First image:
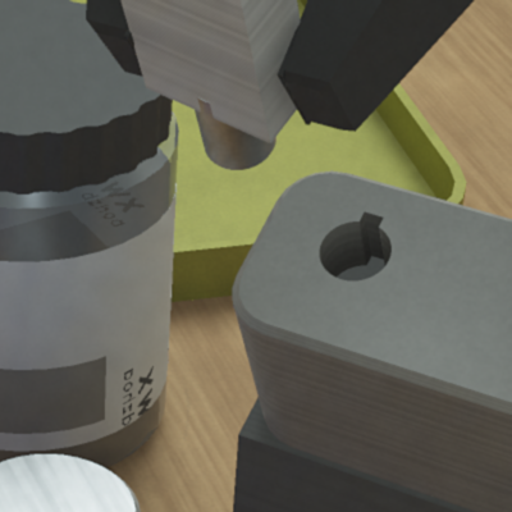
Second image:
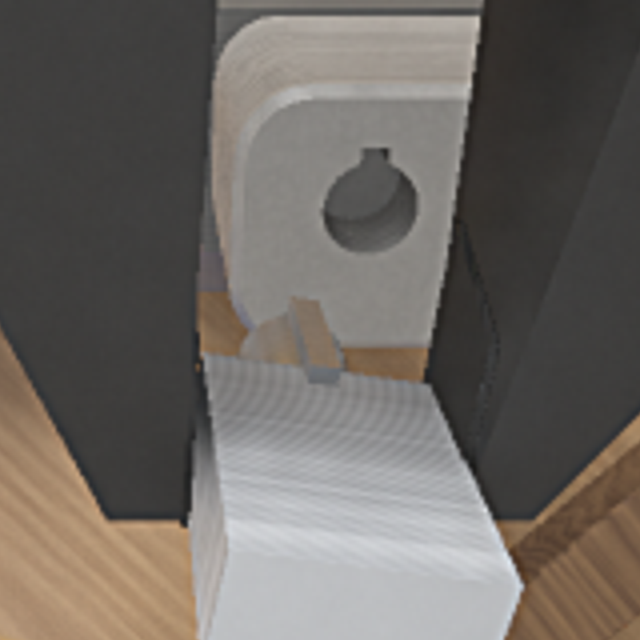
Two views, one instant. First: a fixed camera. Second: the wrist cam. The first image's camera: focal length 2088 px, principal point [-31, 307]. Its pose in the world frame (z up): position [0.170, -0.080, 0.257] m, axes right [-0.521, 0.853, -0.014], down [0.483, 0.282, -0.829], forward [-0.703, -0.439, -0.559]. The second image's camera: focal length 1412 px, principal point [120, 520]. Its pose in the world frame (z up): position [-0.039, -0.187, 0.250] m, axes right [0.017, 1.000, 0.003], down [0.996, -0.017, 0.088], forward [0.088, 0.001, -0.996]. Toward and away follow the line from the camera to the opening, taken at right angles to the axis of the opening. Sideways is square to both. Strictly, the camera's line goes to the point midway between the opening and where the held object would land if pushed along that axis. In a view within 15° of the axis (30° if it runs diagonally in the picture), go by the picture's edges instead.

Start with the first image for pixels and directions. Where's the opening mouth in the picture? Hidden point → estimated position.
[355, 250]
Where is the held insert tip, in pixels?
[240, 142]
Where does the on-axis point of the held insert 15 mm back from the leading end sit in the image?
[223, 67]
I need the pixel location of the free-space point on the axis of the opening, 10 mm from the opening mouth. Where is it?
[347, 208]
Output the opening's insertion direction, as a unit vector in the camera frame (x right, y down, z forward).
[0.25, 0.53, 0.81]
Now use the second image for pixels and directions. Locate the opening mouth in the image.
[370, 209]
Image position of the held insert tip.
[288, 361]
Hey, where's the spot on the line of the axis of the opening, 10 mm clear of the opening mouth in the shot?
[386, 244]
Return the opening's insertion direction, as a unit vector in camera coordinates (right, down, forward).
[0.00, -0.52, 0.86]
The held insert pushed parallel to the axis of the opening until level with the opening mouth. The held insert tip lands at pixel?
[262, 254]
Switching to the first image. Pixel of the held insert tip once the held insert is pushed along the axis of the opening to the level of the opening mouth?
[267, 256]
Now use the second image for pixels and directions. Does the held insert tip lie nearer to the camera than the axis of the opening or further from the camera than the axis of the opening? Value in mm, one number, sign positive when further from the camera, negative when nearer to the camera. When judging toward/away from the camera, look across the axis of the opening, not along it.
+0.3
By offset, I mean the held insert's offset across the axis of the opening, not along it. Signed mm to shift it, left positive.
-11.7 mm
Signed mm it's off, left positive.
11.7 mm
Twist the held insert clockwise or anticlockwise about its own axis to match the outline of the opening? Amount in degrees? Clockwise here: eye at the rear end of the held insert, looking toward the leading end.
anticlockwise, 9°
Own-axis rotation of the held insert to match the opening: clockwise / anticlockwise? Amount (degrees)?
anticlockwise, 9°
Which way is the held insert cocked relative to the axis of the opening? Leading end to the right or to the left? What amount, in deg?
0°
